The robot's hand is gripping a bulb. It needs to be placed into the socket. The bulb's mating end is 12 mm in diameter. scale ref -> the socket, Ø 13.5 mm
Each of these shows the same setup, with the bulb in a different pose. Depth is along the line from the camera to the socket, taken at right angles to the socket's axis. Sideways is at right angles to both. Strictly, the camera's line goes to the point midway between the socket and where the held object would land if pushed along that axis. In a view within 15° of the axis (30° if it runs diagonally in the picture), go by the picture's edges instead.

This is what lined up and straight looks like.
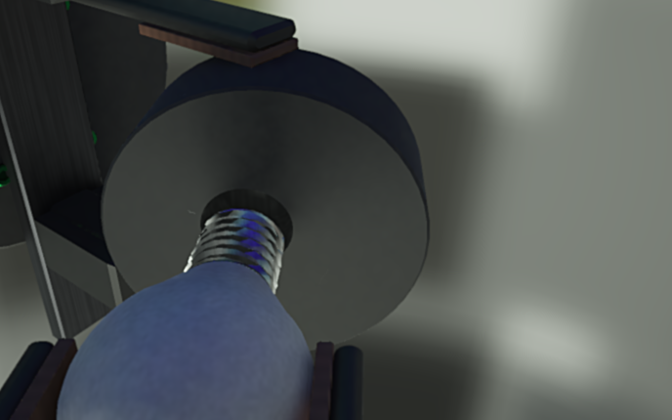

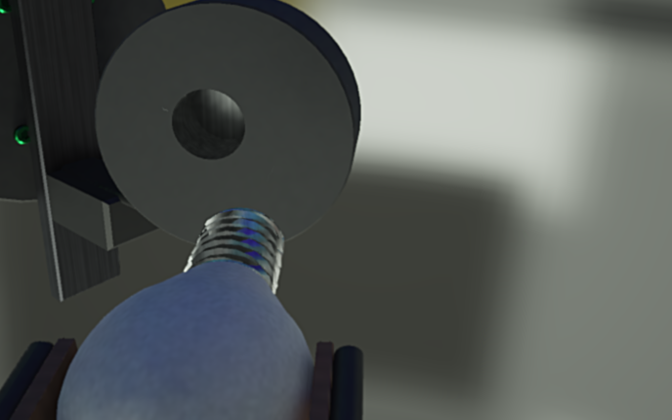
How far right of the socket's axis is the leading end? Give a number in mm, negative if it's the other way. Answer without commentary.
12.9

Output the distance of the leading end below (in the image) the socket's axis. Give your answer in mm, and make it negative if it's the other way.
8.3

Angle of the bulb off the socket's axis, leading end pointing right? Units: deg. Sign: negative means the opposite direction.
-3
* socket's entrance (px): (208, 125)
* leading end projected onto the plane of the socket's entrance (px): (280, 168)
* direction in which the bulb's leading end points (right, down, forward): [-0.01, -0.45, 0.89]

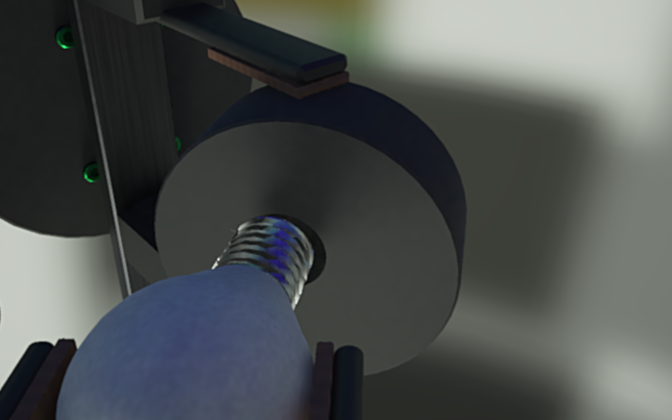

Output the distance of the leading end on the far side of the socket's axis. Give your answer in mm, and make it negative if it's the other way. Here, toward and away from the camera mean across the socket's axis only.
-3.5

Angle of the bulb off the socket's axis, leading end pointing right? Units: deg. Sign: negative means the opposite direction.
-1
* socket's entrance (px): (283, 251)
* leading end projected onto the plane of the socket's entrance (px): (284, 231)
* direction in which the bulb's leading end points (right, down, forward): [0.15, -0.40, 0.91]

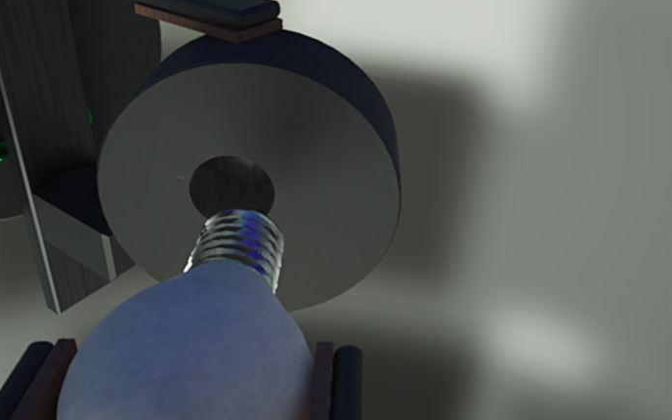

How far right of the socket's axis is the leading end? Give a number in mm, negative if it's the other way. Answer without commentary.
3.8

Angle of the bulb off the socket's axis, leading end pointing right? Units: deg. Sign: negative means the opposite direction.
0
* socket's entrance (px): (232, 192)
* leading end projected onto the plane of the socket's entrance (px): (256, 195)
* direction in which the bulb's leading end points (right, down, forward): [-0.01, -0.45, 0.89]

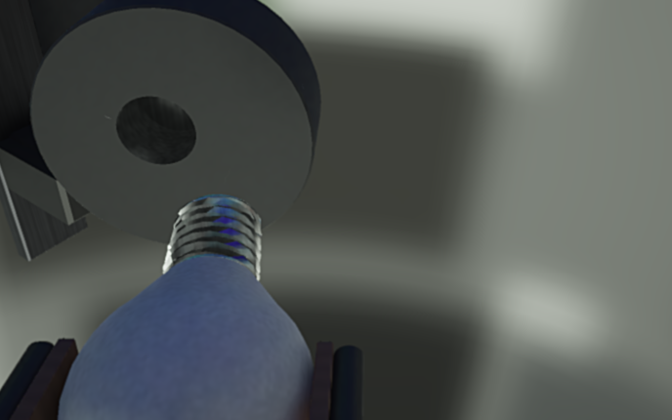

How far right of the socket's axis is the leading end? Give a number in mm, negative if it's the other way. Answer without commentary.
14.4

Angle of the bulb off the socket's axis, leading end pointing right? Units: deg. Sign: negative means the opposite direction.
-8
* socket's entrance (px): (156, 131)
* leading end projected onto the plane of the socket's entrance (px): (248, 139)
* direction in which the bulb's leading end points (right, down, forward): [-0.13, -0.55, 0.82]

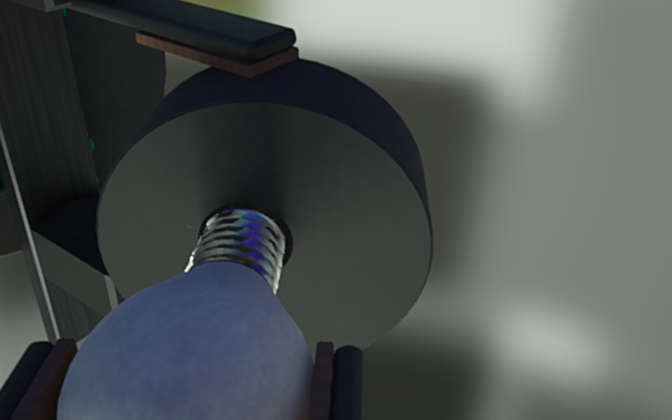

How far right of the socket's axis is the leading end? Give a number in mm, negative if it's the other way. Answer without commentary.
-0.3

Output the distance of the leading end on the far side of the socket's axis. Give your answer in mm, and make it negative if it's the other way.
-0.5

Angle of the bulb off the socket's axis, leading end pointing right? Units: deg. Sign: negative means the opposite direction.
0
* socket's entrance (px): (246, 242)
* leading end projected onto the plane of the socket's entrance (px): (244, 239)
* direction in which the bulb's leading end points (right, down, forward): [-0.01, -0.45, 0.89]

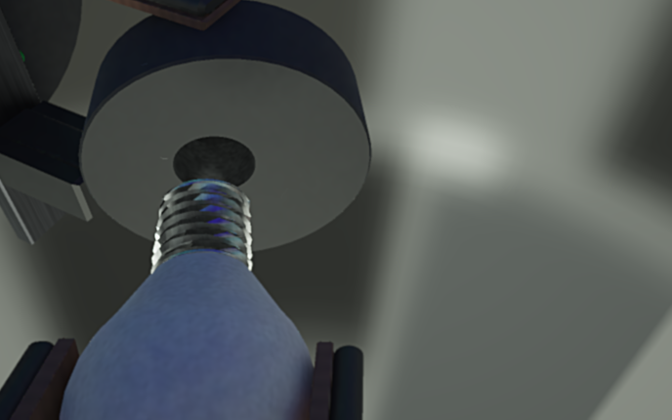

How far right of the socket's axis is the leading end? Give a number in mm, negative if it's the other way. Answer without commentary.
-1.1

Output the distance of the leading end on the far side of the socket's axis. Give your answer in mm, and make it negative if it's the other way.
-10.9

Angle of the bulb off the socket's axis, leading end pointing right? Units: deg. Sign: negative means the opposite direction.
0
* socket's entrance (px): (214, 165)
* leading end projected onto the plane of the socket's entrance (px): (209, 117)
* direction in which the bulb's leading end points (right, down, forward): [-0.17, -0.68, 0.72]
